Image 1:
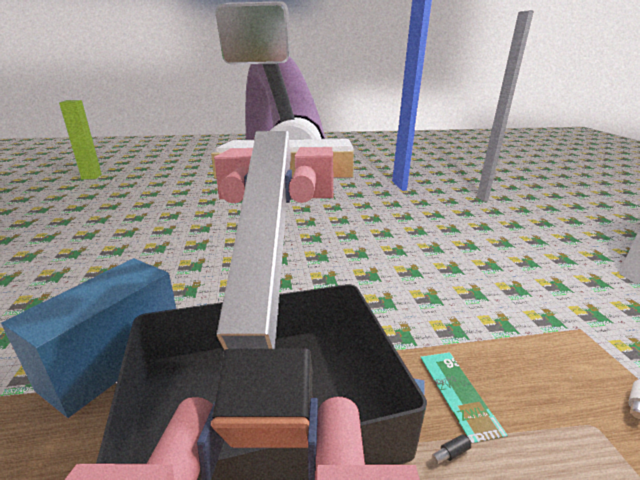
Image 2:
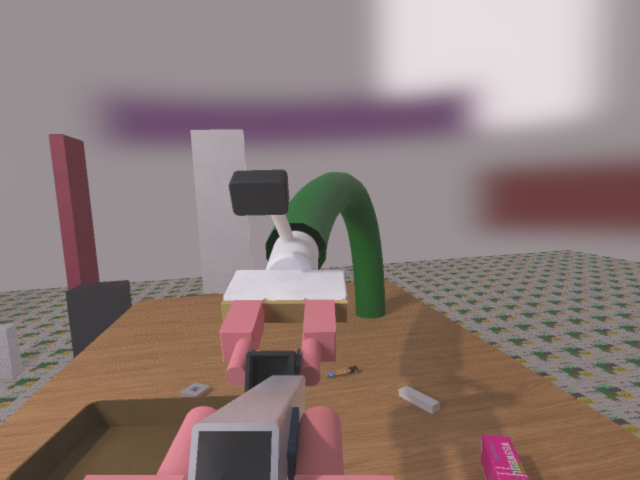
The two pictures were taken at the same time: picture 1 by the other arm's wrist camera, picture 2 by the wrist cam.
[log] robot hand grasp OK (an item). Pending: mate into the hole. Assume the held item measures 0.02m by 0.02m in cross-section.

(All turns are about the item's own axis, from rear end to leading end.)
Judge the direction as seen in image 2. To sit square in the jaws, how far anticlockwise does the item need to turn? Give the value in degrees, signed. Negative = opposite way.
0
